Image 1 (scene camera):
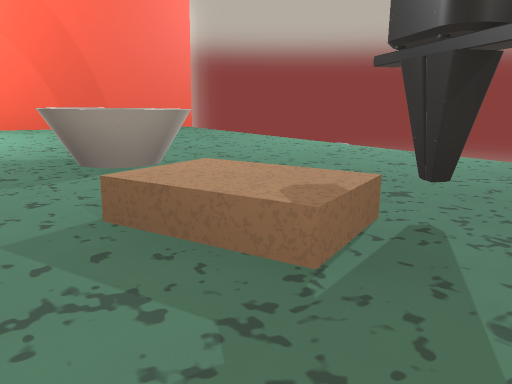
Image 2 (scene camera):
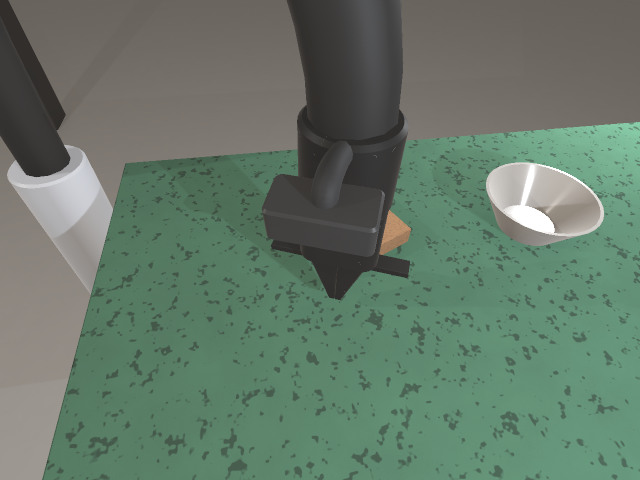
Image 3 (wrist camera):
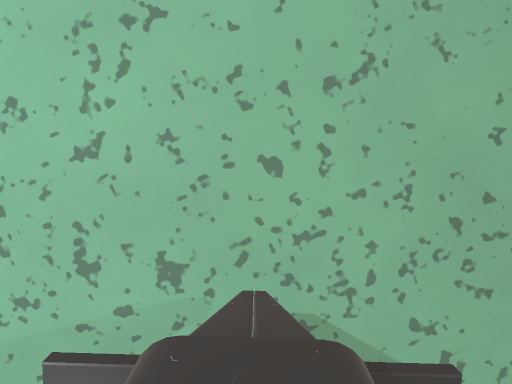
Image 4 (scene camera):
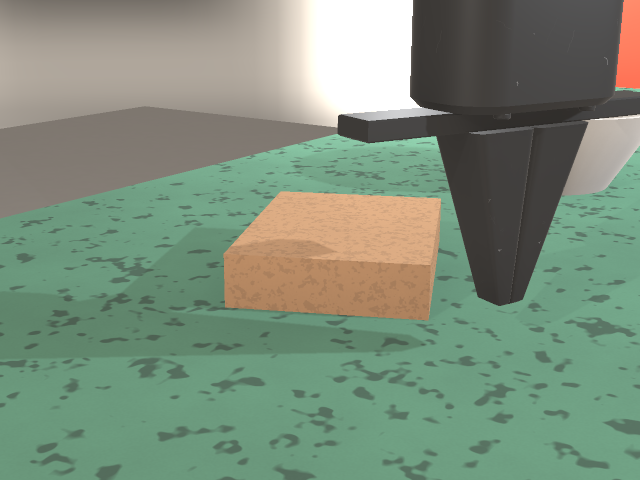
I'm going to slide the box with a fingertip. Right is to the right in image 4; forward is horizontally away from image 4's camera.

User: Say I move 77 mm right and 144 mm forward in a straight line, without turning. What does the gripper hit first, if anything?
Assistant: Nothing
